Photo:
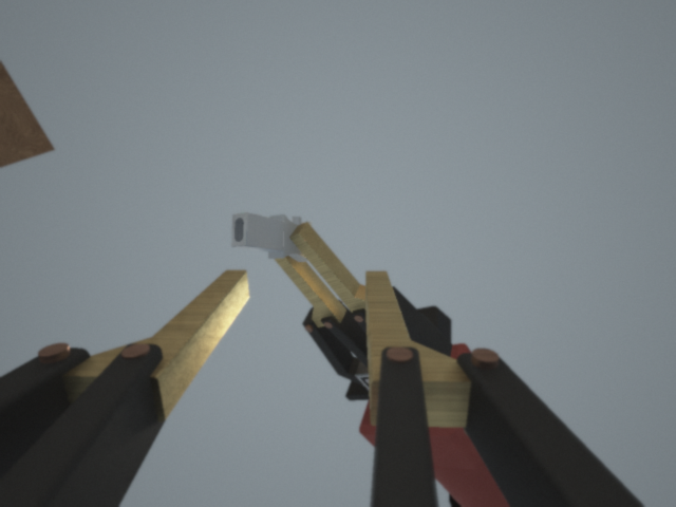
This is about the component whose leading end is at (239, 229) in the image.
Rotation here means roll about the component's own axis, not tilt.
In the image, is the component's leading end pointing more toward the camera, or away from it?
Toward
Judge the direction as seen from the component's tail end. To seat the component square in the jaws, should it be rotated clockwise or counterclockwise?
Clockwise
